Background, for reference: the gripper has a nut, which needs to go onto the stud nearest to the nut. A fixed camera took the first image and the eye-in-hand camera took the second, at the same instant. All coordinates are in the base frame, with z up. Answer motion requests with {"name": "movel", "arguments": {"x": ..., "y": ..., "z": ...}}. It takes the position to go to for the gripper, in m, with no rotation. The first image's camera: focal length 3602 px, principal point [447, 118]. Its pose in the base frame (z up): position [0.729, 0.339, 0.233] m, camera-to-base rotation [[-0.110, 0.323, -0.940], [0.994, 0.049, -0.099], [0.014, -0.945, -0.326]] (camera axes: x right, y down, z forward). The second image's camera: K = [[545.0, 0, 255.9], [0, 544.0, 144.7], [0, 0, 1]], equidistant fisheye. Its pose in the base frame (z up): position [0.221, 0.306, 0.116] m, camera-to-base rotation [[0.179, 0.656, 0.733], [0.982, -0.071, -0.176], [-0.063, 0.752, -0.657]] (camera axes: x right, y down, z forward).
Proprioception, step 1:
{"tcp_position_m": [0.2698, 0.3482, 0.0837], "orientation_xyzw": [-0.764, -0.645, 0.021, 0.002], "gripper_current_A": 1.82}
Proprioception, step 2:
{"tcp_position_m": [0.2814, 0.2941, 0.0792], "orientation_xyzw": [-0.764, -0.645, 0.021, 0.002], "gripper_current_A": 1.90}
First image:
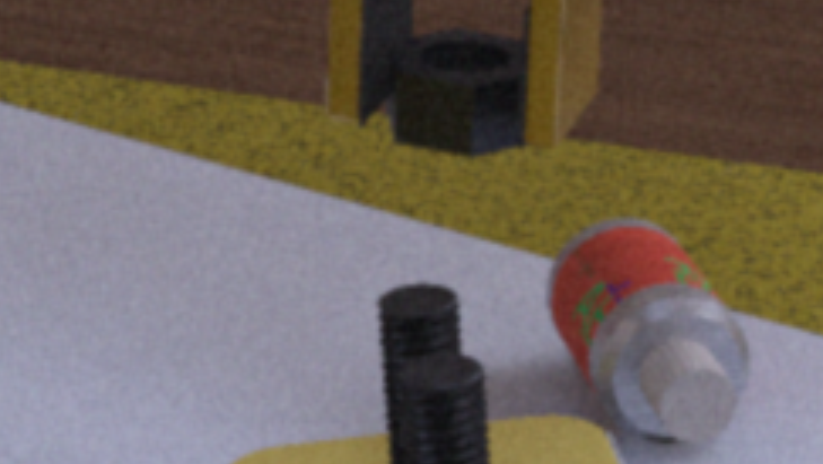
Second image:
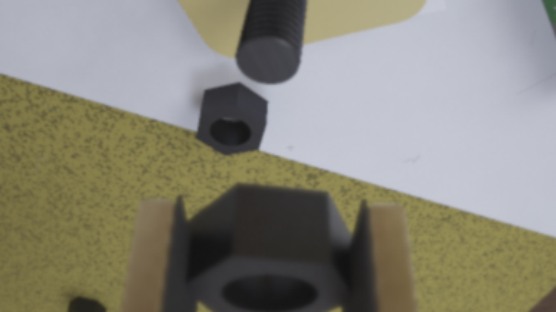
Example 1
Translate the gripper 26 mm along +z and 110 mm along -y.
{"name": "movel", "arguments": {"x": 0.2814, "y": 0.1841, "z": 0.1052}}
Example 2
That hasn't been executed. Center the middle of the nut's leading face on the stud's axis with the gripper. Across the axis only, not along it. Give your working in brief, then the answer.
Now at [0.2814, 0.2941, 0.0792]
Move by [0.0011, -0.0049, -0.0004]
x: 0.2814 + 0.0011 = 0.2825
y: 0.2941 - 0.0049 = 0.2892
z: 0.0792 - 0.0004 = 0.0788
Answer: {"name": "movel", "arguments": {"x": 0.2825, "y": 0.2892, "z": 0.0788}}
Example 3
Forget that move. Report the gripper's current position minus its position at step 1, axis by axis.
[0.0116, -0.0541, -0.0045]
